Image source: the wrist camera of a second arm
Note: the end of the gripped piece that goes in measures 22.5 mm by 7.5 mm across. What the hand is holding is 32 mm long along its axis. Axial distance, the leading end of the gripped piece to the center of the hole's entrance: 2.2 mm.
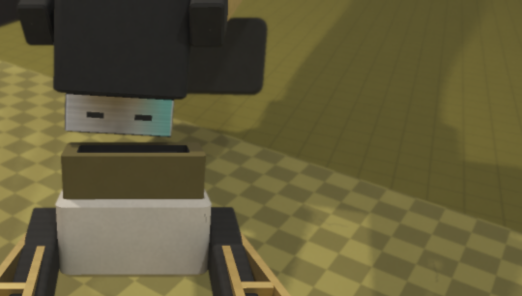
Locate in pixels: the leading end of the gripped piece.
(118, 132)

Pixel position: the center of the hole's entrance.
(133, 148)

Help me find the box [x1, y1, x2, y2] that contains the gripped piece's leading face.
[64, 128, 172, 137]

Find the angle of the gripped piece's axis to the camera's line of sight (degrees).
85°

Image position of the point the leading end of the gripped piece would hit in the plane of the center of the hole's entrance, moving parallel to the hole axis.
(118, 142)

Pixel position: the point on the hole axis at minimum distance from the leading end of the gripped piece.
(133, 138)

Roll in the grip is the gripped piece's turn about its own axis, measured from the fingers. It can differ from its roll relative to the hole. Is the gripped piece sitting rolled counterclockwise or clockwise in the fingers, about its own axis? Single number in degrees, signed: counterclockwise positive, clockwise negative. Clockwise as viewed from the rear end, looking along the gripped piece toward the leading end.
15

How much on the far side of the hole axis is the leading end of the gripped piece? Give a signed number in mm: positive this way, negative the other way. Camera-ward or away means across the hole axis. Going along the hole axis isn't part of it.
6.0

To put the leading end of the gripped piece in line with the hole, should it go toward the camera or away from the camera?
Toward

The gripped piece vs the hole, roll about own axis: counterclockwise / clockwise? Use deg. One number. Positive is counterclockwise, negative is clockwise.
2

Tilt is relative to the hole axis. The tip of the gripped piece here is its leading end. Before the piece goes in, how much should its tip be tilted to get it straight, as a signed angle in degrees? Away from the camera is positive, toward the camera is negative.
+5°

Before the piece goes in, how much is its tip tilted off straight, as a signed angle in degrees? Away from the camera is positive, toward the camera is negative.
-5°

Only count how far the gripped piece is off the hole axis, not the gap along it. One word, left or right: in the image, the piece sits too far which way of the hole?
left

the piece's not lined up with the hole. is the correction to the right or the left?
to the right

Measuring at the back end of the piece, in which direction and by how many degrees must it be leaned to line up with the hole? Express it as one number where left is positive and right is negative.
+3°
